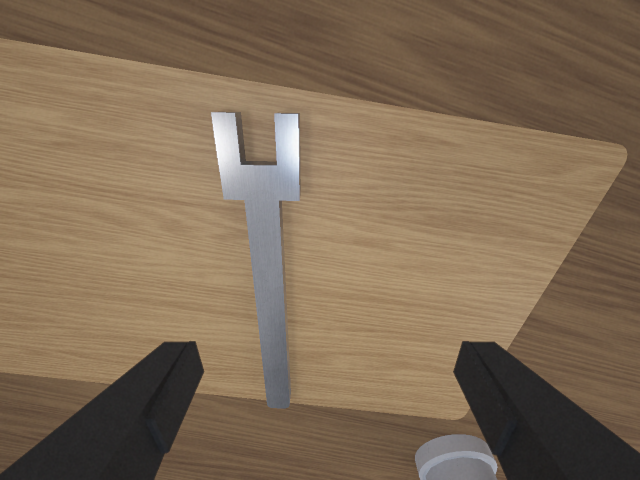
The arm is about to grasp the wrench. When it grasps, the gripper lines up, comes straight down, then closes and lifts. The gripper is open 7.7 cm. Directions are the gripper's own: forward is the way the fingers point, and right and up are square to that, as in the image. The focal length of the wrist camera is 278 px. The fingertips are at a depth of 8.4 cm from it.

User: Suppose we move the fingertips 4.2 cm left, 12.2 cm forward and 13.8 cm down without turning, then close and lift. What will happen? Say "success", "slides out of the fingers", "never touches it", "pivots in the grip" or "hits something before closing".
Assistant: pivots in the grip

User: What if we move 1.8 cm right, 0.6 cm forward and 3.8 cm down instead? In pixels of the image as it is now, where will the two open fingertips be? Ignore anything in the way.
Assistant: (274, 412) and (476, 412)

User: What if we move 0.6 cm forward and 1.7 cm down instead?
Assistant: (217, 376) and (438, 376)

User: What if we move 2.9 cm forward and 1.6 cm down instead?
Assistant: (235, 326) and (419, 326)

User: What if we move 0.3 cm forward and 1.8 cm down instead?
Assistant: (214, 384) and (441, 385)

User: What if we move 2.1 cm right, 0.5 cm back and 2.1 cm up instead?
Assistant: (259, 313) and (571, 312)

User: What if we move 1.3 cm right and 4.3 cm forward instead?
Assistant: (268, 275) and (444, 275)
